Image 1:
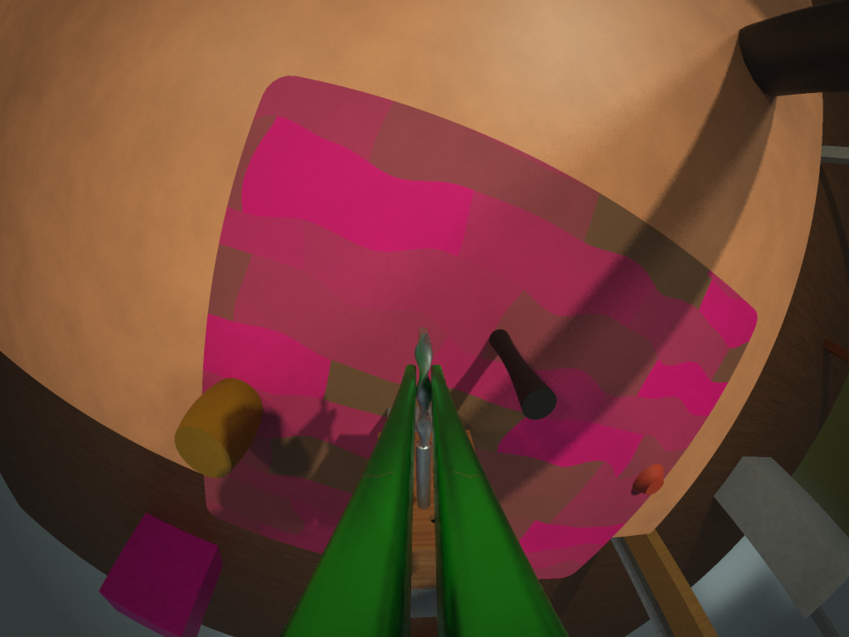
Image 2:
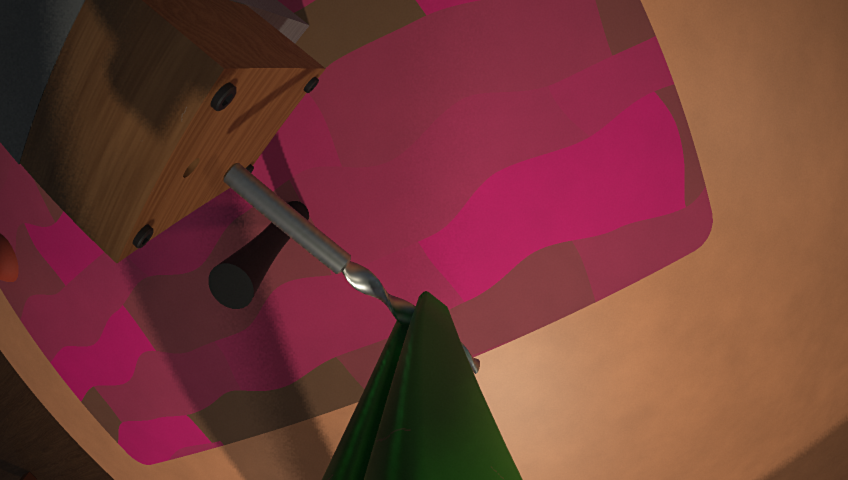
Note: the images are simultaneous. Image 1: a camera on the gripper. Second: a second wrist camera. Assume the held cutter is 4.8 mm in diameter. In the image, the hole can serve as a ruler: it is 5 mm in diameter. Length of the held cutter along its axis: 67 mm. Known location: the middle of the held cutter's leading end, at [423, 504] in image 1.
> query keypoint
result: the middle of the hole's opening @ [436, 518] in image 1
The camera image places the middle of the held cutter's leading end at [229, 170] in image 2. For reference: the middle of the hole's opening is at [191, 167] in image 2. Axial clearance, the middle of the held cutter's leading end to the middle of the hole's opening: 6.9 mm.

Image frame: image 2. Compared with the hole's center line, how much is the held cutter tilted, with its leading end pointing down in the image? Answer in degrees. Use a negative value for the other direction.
0.0
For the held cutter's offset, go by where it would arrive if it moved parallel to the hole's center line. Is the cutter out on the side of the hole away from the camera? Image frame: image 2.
No
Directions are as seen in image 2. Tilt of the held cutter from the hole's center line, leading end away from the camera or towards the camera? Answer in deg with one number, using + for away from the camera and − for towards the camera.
0.0
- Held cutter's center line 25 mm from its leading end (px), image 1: [423, 454]
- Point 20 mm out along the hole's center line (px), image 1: [437, 482]
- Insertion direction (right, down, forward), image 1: [0.00, 0.94, 0.33]
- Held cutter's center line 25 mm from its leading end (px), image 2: [325, 250]
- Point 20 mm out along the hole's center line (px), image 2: [264, 230]
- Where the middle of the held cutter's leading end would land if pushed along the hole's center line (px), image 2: [204, 149]
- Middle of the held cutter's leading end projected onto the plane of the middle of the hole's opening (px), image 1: [423, 516]
